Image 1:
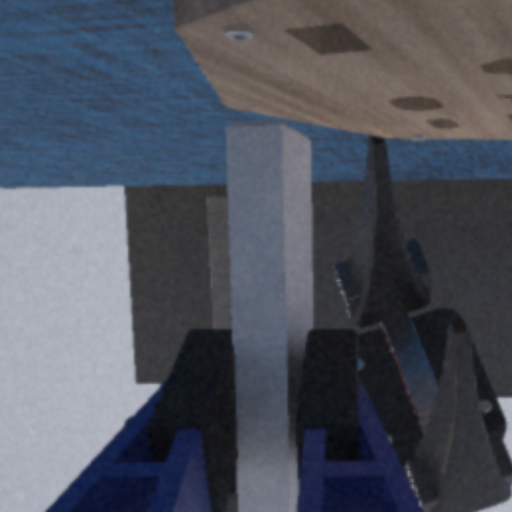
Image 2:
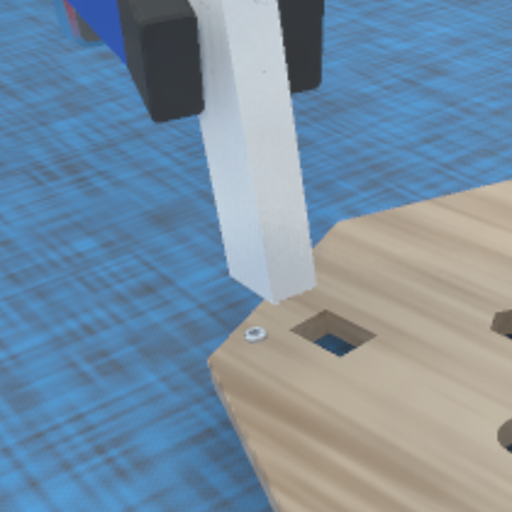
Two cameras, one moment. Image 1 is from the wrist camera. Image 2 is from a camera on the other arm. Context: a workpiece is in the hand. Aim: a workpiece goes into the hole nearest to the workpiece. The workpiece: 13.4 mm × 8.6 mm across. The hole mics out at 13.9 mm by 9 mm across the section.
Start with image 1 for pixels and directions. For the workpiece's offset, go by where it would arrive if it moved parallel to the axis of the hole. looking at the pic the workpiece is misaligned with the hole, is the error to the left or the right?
to the left
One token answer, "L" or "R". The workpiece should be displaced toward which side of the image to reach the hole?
R
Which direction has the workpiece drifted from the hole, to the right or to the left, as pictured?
It has drifted to the left.
